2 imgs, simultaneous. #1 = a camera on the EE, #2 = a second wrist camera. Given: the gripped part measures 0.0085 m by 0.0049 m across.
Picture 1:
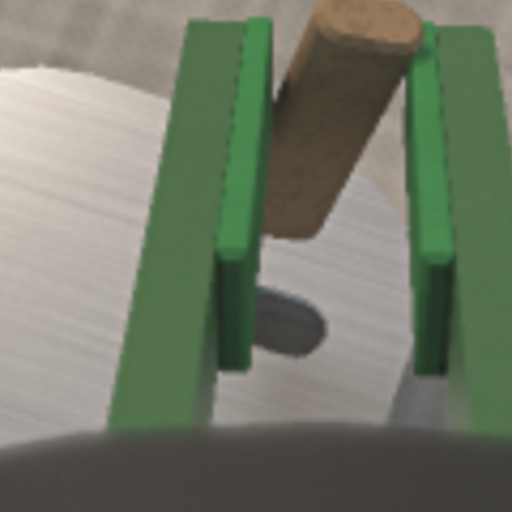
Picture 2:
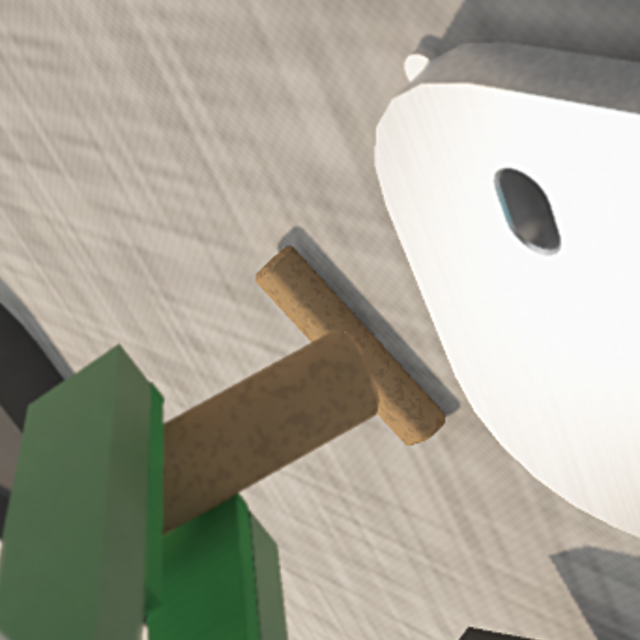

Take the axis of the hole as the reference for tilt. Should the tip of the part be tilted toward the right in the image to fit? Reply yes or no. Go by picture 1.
yes

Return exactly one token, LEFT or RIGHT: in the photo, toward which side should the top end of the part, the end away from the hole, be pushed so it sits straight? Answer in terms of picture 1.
LEFT

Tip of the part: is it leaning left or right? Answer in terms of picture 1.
Left.

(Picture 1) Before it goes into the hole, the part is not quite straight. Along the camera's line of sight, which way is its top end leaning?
Away from the camera

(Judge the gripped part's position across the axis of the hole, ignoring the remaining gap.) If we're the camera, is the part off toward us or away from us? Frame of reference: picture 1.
away from us

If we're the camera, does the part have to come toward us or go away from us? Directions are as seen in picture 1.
toward us

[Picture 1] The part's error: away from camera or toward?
Away from the camera.

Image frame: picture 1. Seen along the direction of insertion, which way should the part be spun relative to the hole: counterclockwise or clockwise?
It should be spun clockwise.

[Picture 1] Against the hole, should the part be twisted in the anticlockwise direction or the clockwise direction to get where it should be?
clockwise
